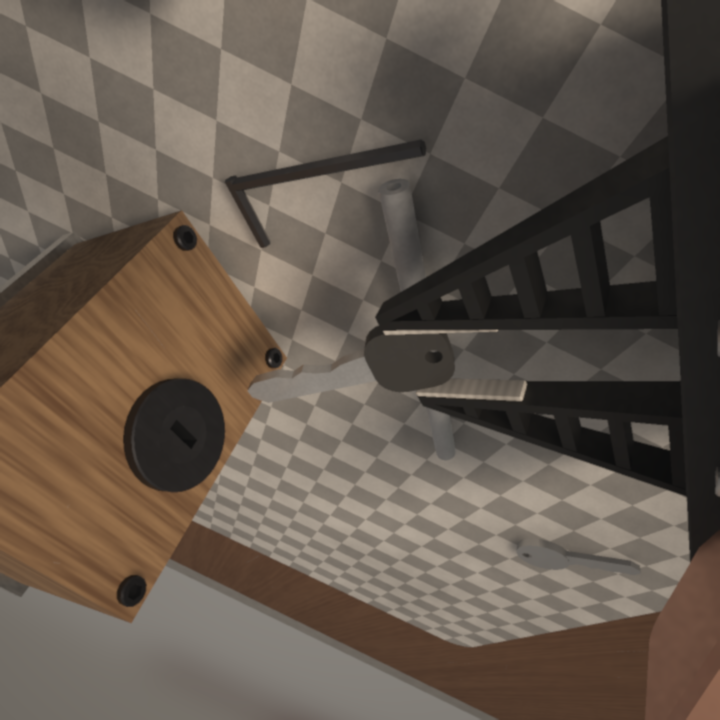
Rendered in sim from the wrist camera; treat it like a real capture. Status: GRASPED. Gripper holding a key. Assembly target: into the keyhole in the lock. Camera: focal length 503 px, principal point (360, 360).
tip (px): (251, 390)
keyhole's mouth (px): (183, 434)
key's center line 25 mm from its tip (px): (340, 371)
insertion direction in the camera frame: [-0.85, 0.05, 0.53]
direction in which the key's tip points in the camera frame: [-0.92, 0.20, 0.32]
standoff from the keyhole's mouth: 15 mm
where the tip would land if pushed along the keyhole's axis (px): (210, 391)
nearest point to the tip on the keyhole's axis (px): (225, 436)
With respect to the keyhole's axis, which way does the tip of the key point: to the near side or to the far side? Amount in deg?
near side, 12 deg
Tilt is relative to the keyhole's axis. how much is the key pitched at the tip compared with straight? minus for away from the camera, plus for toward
+12°
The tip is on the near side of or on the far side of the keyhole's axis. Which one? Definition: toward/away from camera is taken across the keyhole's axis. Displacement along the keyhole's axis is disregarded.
far side
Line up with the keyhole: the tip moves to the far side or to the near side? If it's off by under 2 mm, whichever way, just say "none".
near side
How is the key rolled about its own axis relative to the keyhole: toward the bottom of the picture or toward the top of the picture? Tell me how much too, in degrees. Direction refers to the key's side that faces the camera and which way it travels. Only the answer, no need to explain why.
down, 1 deg
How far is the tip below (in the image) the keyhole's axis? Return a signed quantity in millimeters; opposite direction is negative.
-11
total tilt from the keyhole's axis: 15 deg
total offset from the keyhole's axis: 14 mm
